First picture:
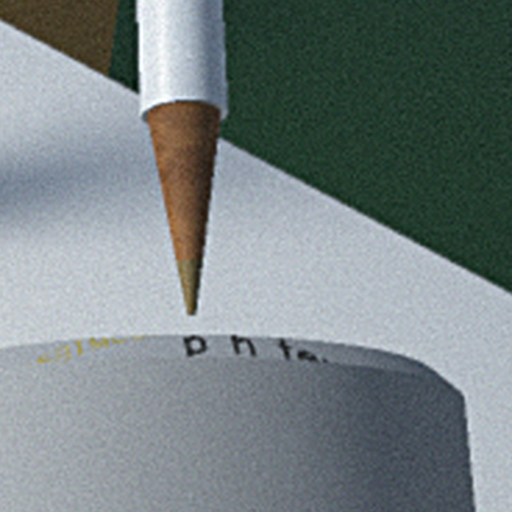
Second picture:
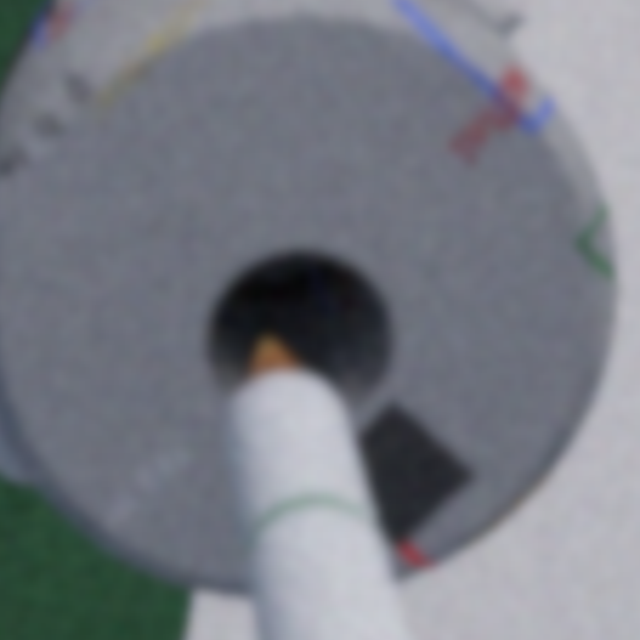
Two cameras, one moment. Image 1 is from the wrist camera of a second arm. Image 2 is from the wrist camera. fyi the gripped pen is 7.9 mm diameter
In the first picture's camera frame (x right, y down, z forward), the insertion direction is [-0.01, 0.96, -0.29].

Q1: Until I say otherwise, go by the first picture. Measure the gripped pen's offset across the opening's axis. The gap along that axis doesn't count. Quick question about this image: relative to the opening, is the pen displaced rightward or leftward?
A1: It's displaced rightward.
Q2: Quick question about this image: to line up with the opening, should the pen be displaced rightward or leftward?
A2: It should be displaced leftward.
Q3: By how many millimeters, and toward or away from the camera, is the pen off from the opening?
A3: 3 mm toward the camera.
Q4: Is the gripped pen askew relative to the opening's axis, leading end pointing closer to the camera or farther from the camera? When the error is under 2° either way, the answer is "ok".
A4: ok
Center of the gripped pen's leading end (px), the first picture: [191, 314]
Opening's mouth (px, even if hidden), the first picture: [180, 391]
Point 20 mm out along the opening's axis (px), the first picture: [174, 180]
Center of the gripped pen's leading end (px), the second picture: [266, 343]
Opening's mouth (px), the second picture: [299, 340]
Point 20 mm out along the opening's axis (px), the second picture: [324, 432]
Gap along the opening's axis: 6 mm
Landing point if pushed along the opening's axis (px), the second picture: [260, 317]
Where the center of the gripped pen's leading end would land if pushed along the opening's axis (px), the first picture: [194, 385]
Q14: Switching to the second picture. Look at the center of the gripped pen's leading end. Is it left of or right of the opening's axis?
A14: Left
